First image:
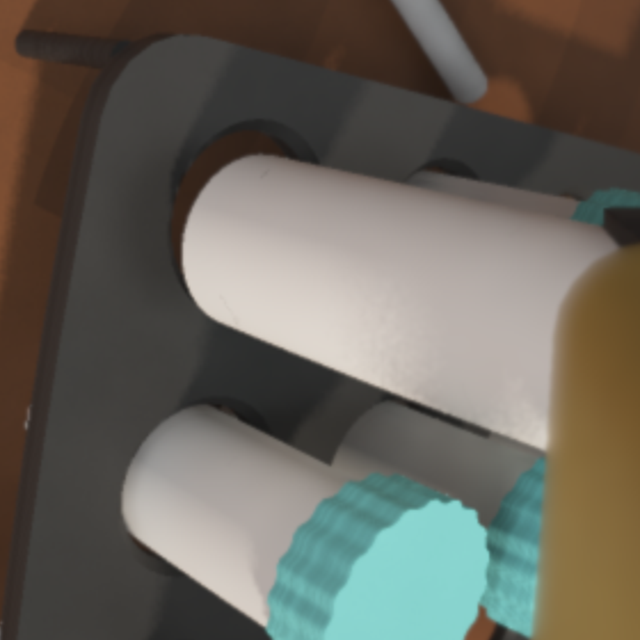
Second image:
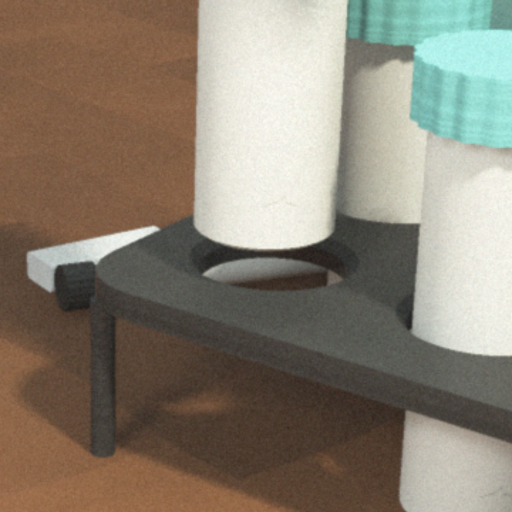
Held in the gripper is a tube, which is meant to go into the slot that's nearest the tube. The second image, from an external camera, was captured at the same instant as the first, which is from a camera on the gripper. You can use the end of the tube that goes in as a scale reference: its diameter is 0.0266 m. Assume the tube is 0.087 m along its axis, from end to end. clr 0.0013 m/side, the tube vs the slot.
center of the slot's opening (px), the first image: (252, 220)
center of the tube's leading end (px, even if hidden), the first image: (250, 240)
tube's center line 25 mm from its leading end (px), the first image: (365, 276)
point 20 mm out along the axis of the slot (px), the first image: (335, 245)
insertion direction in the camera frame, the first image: [-0.69, -0.12, 0.72]
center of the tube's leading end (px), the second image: (263, 228)
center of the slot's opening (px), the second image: (273, 258)
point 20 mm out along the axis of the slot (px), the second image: (277, 160)
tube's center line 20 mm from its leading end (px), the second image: (267, 127)
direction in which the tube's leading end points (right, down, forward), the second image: [0.00, 0.91, 0.41]
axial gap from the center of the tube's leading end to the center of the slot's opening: 8.8 mm
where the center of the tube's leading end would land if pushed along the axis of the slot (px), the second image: (262, 271)
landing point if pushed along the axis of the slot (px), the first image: (215, 229)
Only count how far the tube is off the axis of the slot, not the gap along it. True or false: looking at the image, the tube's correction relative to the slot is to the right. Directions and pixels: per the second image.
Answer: True
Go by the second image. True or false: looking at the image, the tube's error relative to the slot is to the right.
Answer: False
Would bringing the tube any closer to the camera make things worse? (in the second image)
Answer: Yes
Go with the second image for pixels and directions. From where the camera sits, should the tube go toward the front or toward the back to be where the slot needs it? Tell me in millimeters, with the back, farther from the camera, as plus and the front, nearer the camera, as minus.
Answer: +7.1 mm
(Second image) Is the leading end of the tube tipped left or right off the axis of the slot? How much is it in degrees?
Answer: 0°
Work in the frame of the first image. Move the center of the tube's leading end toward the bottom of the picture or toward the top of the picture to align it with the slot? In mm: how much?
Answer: 3.0 mm up
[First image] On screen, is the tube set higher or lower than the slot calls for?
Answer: lower
